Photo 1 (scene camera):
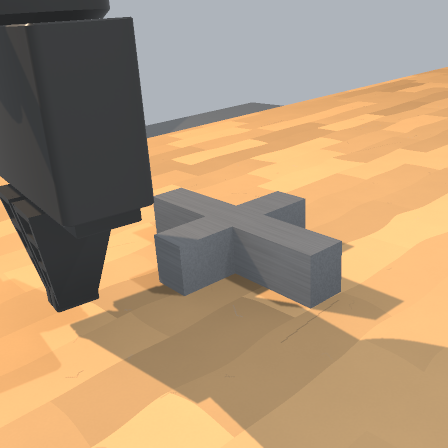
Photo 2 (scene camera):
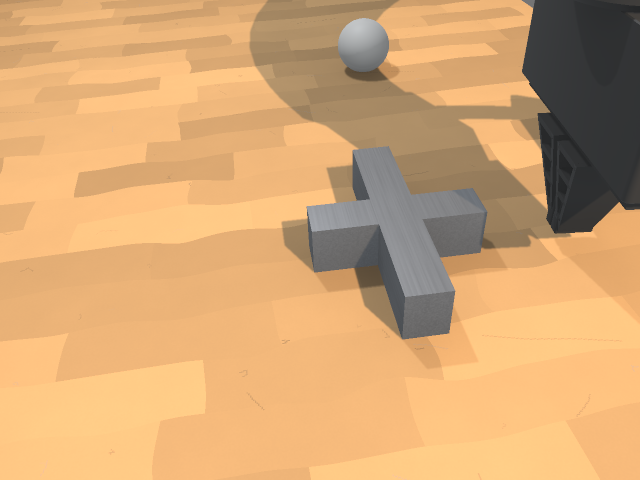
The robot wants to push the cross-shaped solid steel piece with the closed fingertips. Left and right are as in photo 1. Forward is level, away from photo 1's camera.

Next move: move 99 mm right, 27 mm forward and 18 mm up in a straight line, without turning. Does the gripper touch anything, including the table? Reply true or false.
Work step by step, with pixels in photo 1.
Path of the gripper's tip: [74, 300] to [297, 224]
Height above the table: 9 mm to 27 mm
After 37 mm, a finger hits the cross-shaped solid steel piece at [165, 240].
Answer: true
